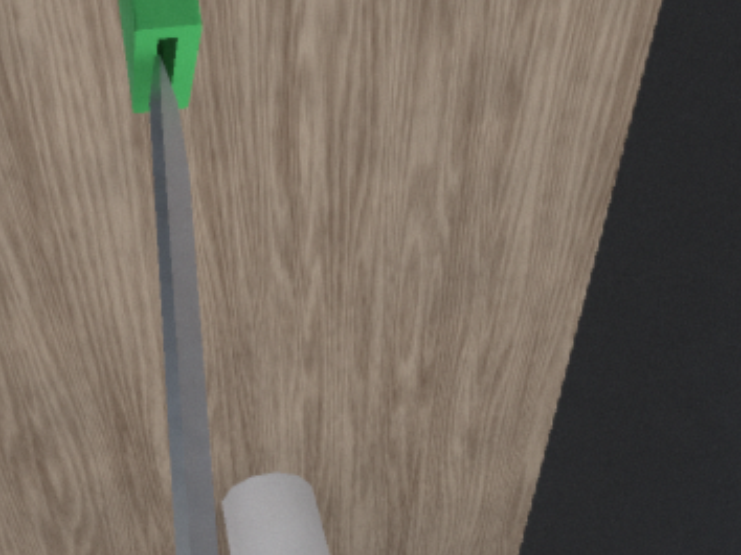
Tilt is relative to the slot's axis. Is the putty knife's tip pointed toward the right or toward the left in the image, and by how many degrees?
Toward the right, 3.7°
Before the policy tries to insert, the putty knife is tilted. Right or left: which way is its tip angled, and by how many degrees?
Right, 3.7 degrees
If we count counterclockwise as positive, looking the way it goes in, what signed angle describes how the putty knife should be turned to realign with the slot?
-13.0°
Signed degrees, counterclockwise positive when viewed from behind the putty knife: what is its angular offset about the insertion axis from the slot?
+13.0
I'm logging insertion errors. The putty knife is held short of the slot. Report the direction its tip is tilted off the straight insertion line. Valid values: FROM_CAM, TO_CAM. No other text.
FROM_CAM
